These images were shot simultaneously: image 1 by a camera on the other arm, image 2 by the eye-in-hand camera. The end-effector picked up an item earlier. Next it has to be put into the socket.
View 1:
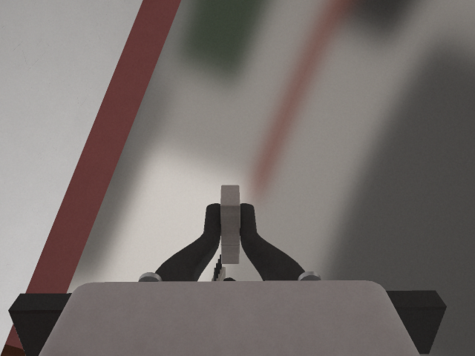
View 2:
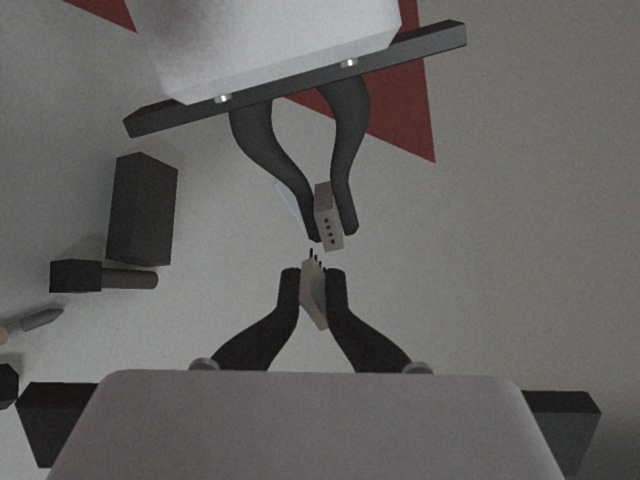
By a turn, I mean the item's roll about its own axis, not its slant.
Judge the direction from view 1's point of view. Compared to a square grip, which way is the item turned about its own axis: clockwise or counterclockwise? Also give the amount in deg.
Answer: clockwise, 31°

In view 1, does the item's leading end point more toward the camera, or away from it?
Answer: toward
